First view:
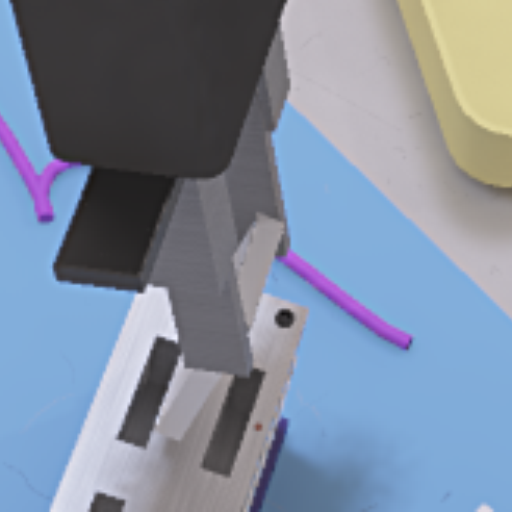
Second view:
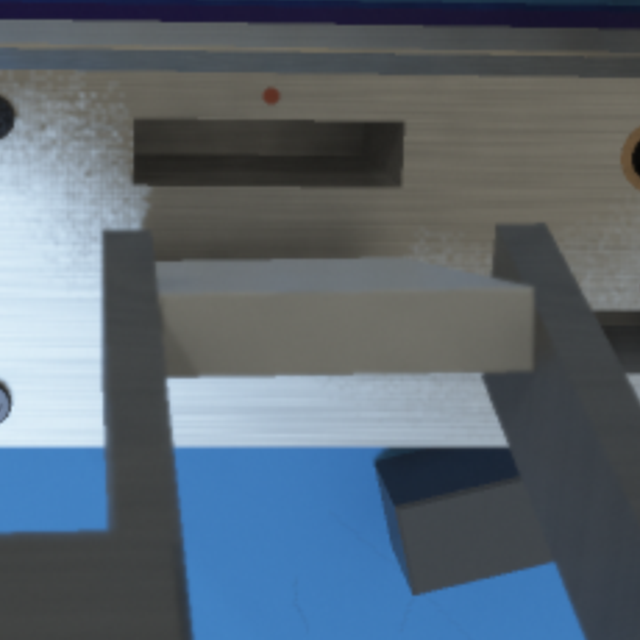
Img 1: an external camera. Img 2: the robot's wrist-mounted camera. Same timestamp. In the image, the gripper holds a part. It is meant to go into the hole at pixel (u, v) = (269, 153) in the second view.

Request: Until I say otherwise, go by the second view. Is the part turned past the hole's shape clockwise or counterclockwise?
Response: counterclockwise
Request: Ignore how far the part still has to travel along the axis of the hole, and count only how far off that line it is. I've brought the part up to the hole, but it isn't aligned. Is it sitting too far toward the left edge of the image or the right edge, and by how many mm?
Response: The left edge, 0.9 mm
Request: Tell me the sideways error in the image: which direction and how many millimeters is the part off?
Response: Left, 0.9 mm
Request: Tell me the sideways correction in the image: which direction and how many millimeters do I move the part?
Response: Right, 0.9 mm
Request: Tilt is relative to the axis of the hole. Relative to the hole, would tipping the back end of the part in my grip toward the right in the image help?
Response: Yes
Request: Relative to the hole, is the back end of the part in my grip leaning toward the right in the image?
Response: No
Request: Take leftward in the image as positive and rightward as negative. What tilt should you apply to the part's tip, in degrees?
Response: 2°
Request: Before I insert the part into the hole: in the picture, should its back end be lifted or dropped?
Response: Dropped
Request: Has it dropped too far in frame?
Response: Yes
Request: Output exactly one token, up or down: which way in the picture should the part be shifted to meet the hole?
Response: up
